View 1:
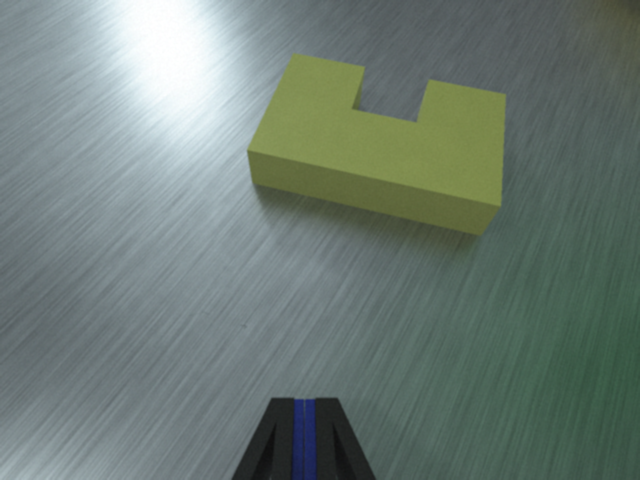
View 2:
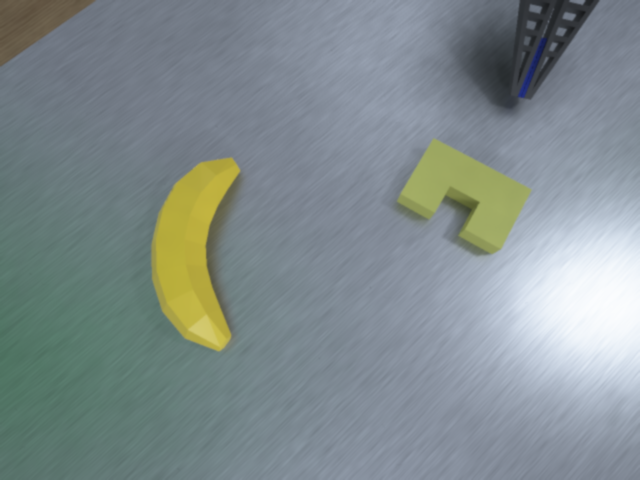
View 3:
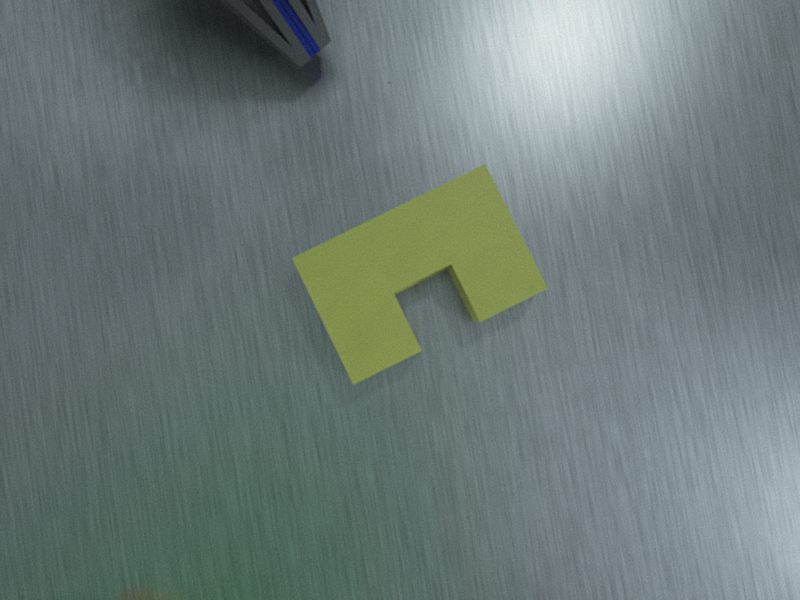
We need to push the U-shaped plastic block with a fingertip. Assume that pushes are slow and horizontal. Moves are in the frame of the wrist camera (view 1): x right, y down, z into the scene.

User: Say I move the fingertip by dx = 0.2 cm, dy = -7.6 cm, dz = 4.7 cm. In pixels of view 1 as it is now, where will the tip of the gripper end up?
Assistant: [317, 113]

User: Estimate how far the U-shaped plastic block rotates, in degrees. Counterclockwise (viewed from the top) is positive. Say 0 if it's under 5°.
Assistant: -35

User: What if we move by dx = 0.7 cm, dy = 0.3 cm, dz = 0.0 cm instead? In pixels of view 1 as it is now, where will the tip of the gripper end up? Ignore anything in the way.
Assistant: [339, 426]

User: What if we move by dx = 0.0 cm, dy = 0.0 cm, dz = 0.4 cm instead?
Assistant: [305, 406]
